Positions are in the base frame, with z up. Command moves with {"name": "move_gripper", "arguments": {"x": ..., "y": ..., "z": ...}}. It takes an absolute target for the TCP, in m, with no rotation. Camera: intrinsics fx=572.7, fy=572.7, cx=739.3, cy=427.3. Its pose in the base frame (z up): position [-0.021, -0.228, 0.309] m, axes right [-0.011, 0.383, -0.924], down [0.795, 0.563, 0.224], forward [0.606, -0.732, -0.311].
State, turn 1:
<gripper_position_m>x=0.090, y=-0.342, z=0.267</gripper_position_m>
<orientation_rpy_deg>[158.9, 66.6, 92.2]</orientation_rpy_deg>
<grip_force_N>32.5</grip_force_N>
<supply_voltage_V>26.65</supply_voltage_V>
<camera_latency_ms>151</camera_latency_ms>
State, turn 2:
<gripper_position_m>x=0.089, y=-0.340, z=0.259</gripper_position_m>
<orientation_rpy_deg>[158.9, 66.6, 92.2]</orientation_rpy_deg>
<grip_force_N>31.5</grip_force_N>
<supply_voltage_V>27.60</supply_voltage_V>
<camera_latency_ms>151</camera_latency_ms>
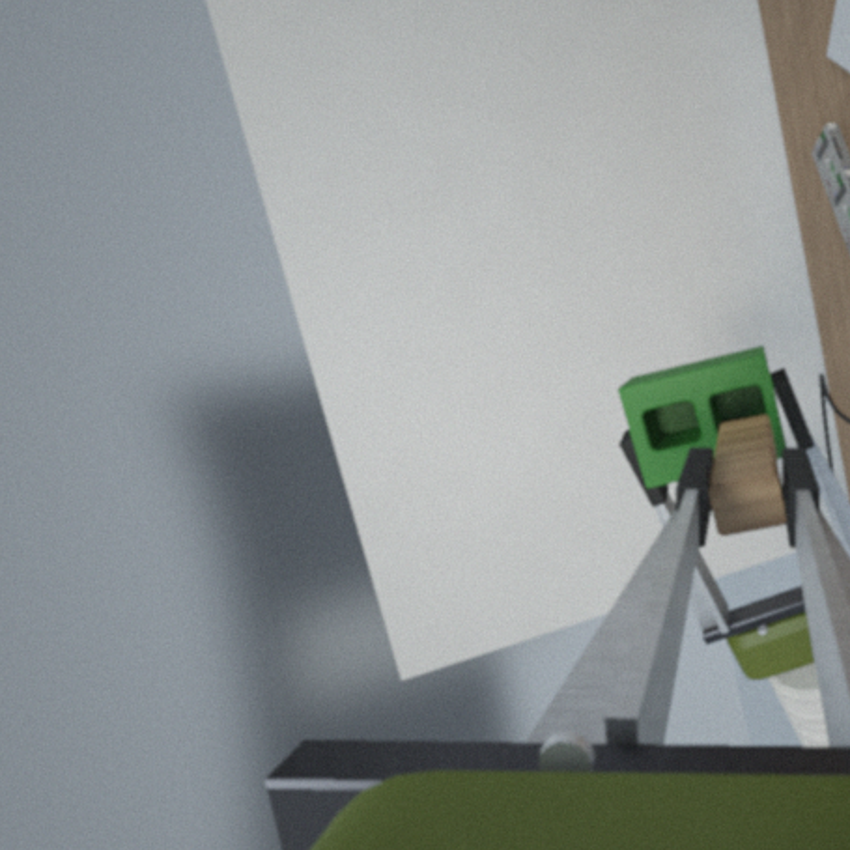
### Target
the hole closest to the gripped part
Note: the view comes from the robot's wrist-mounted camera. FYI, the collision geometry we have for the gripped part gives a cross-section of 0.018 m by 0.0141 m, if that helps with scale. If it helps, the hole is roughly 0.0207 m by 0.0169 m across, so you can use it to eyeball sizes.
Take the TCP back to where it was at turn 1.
{"name": "move_gripper", "arguments": {"x": 0.090, "y": -0.342, "z": 0.267}}
